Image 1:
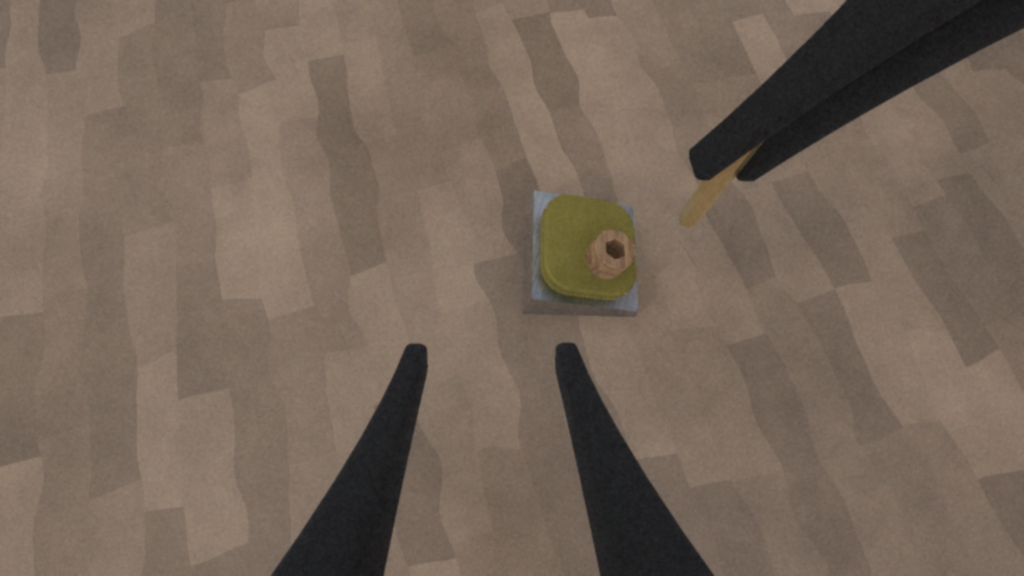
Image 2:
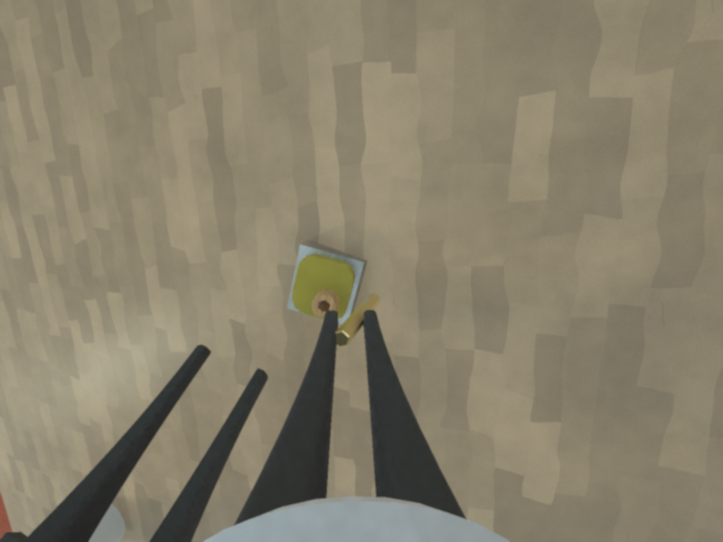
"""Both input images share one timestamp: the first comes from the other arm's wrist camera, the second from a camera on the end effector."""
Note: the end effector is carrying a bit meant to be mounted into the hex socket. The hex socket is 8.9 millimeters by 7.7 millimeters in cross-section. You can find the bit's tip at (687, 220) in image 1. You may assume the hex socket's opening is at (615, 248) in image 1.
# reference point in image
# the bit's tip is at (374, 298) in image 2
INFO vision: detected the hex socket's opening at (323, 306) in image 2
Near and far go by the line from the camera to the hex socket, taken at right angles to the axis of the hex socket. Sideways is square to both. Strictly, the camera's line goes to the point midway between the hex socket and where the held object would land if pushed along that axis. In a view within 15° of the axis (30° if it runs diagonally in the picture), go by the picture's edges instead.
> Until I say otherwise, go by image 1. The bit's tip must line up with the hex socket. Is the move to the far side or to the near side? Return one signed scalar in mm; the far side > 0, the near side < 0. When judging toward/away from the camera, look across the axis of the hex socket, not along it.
-32
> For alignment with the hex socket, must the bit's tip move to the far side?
No
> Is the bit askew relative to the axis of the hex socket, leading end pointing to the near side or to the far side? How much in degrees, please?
Far side, 6°
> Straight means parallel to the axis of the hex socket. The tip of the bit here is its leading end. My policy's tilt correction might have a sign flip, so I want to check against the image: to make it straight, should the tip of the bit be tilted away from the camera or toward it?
The tip should be tilted toward the camera.
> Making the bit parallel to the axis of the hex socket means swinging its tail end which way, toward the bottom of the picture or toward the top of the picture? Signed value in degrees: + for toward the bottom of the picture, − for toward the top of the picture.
7
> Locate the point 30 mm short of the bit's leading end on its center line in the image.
(718, 179)
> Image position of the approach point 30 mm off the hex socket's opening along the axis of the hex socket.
(652, 212)
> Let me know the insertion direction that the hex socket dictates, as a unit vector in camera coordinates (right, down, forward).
[-0.25, 0.35, 0.90]
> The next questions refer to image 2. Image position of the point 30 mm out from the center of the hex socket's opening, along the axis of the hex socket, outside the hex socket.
(312, 325)
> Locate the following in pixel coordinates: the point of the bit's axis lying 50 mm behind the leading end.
(350, 327)
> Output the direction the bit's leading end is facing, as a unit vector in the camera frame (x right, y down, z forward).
[0.26, -0.22, 0.94]
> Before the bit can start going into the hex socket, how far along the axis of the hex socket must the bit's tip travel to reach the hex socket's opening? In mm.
3 mm
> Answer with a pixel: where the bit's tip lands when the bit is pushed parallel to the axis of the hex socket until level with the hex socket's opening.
(374, 297)
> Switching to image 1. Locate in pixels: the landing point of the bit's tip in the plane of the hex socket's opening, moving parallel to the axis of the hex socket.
(683, 223)
